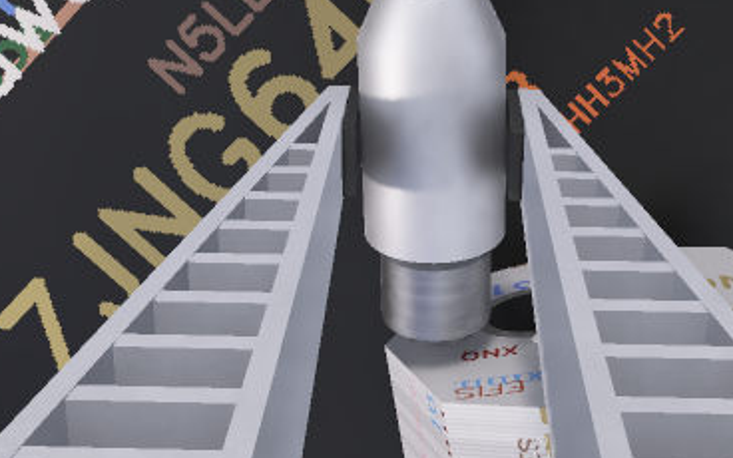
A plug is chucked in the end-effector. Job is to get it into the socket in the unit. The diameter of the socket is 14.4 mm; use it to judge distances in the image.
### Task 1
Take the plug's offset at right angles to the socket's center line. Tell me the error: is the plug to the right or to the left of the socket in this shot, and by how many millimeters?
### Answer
To the left, 14 millimeters
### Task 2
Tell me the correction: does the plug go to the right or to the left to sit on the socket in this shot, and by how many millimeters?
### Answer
To the right, 14 millimeters
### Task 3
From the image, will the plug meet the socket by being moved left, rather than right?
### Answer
No
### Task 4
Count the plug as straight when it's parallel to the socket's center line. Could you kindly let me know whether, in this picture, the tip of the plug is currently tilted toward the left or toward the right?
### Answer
The tip is tilted toward the left.
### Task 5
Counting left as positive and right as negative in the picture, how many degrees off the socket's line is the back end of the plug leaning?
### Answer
-8°
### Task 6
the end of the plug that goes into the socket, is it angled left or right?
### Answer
left
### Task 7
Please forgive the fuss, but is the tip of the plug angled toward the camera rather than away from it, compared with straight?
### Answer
No
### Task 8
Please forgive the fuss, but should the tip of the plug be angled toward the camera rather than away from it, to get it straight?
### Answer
Yes
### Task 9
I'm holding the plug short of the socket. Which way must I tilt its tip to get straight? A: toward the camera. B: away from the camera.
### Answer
A
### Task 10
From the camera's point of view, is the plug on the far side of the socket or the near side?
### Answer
The near side
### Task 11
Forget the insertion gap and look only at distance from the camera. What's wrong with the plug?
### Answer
Too close to the camera.
